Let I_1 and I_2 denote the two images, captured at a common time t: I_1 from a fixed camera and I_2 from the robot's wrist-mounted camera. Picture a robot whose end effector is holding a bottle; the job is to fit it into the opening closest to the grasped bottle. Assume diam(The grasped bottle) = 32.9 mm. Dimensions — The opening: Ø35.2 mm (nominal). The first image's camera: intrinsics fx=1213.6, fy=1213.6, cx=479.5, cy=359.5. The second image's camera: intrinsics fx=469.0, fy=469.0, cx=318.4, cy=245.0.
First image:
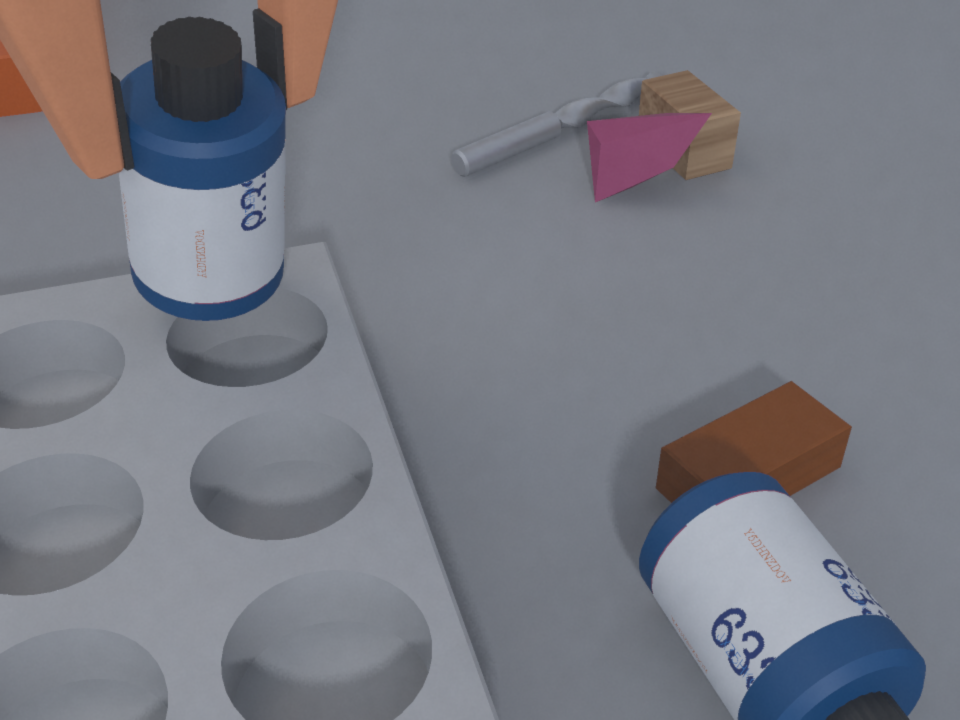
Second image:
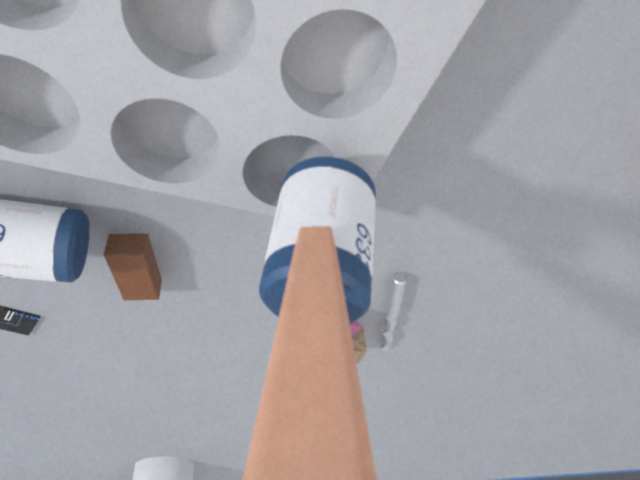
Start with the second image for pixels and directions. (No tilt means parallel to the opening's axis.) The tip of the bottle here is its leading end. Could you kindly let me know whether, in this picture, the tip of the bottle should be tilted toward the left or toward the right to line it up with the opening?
The tip should be tilted toward the left.

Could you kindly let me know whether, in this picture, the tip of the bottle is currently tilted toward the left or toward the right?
The tip is tilted toward the right.

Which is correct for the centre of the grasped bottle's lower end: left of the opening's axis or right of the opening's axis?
Right
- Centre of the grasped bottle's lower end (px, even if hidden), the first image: x=208, y=272
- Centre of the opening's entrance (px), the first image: x=247, y=334
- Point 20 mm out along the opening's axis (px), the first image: x=236, y=260
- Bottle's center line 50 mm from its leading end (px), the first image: x=198, y=86
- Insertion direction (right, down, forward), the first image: [0.00, 0.76, 0.65]
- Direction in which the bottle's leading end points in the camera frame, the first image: [-0.13, 0.66, 0.74]
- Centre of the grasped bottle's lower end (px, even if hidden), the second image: x=329, y=188
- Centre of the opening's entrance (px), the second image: x=291, y=174
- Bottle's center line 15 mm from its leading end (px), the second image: x=325, y=220
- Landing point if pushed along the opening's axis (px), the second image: x=326, y=170
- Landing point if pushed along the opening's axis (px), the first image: x=214, y=306

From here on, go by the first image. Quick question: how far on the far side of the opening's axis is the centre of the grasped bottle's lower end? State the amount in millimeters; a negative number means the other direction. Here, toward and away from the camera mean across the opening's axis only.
11.7

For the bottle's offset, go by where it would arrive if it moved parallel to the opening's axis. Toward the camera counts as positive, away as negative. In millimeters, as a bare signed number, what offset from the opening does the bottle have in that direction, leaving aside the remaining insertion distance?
-11.7
